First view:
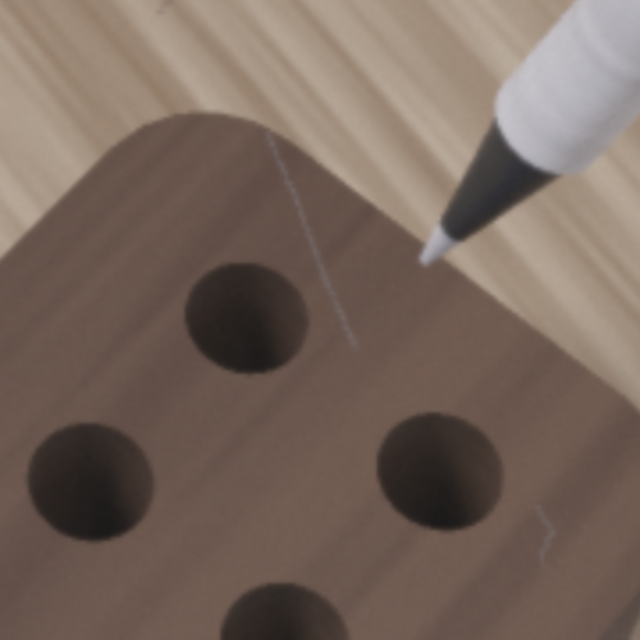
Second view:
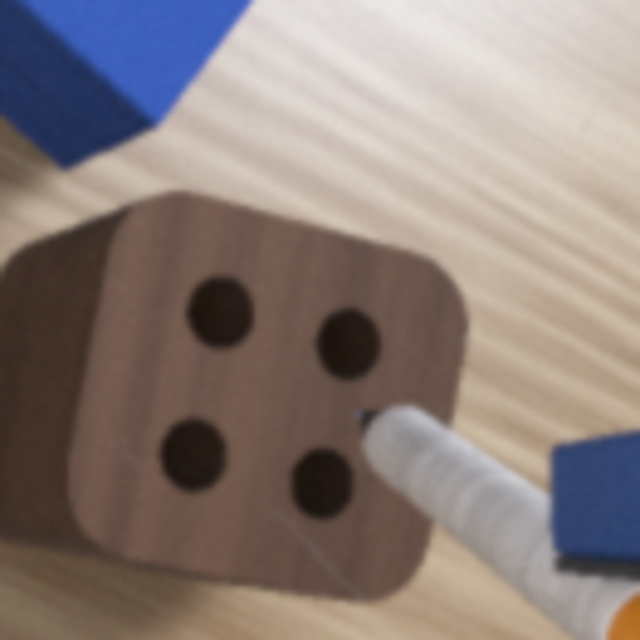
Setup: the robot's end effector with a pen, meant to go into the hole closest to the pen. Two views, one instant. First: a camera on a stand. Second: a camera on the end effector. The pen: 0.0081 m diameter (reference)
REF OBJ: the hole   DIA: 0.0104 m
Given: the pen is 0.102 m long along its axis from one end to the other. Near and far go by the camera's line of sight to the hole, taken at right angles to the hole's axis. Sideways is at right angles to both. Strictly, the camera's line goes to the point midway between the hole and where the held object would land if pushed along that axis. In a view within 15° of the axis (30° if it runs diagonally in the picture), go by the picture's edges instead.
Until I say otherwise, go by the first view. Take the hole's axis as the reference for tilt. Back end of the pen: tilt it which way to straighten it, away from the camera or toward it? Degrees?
Toward the camera, 9°
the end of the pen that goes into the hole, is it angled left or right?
left
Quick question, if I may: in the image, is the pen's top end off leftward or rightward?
It is off 16° rightward.
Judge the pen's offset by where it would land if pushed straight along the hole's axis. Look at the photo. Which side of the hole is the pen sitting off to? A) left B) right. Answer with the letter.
A
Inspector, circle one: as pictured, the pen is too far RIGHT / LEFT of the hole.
Left
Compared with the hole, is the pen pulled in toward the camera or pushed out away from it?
Pulled in
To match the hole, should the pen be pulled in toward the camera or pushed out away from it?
Pushed out
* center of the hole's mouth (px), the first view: [440, 471]
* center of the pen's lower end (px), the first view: [425, 259]
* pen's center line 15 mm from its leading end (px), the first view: [519, 156]
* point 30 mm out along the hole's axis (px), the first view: [494, 299]
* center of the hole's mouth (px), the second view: [193, 455]
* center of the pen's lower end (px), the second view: [360, 412]
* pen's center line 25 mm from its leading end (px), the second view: [414, 453]
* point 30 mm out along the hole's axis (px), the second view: [289, 453]
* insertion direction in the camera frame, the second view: [-0.31, -0.03, 0.95]
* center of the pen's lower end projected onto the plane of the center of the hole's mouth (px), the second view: [225, 421]
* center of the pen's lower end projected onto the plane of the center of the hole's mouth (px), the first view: [360, 488]
